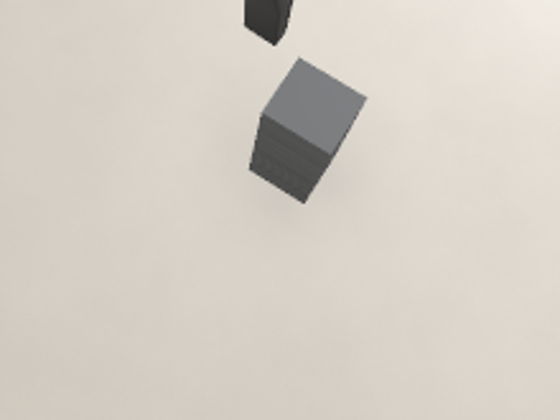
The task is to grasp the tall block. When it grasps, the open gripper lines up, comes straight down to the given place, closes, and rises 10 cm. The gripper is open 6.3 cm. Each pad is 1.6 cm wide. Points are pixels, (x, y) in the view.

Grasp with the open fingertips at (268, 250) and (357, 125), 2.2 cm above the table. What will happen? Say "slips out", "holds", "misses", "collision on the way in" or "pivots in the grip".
holds
